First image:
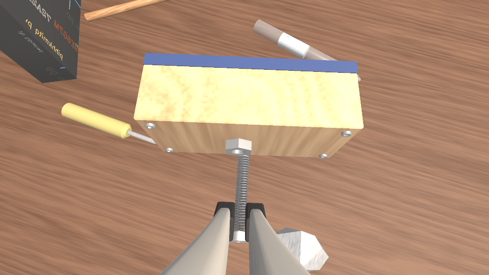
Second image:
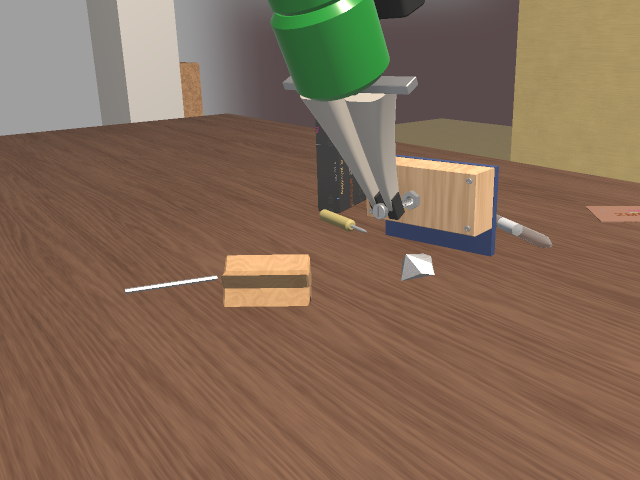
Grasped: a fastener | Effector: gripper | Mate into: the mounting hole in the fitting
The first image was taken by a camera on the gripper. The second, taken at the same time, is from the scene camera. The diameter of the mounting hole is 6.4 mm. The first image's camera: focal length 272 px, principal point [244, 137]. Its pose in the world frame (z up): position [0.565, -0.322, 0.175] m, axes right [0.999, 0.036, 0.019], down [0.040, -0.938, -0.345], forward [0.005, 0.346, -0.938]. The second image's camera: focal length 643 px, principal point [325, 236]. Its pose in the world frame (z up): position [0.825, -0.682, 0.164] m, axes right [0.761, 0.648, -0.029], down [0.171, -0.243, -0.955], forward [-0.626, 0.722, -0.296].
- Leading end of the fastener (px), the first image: [243, 156]
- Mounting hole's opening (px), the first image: [238, 152]
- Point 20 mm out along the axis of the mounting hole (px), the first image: [236, 191]
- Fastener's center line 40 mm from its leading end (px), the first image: [238, 241]
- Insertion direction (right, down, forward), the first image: [0.04, -0.94, 0.35]
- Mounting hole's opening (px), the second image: [409, 200]
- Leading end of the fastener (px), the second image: [410, 202]
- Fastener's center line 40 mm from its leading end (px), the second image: [378, 211]
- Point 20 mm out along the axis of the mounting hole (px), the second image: [394, 206]
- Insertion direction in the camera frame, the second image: [0.65, -0.24, 0.72]
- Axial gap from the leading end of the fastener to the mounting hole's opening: 2.3 mm
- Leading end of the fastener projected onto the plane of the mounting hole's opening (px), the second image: [412, 201]
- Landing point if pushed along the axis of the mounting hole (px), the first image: [243, 152]

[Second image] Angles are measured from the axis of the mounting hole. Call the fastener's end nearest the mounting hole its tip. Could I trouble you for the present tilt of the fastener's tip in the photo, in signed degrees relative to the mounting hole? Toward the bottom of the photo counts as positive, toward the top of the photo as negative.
+2°

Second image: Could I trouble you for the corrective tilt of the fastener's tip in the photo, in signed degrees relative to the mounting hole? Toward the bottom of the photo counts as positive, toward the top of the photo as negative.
-2°

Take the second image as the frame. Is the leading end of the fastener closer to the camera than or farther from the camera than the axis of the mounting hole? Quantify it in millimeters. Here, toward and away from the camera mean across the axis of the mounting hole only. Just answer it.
Closer, 2.4 mm

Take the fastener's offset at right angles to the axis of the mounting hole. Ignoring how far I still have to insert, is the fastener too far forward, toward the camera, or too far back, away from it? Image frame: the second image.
It's too far forward.

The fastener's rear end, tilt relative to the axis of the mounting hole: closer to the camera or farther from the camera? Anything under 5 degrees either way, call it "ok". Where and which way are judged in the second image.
ok

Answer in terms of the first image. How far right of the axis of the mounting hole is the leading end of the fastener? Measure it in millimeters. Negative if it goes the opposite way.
2.7
